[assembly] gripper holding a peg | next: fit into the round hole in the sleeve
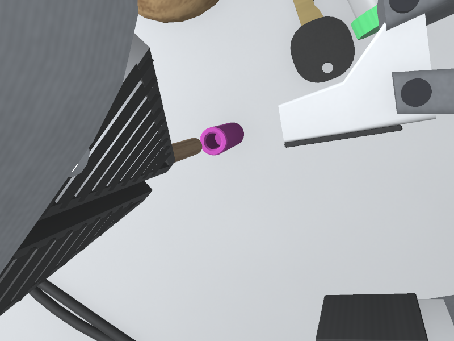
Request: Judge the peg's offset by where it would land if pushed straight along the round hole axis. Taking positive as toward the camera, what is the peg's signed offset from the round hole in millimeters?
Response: -2.5 mm
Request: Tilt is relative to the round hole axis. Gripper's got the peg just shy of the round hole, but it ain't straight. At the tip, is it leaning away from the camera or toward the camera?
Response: Toward
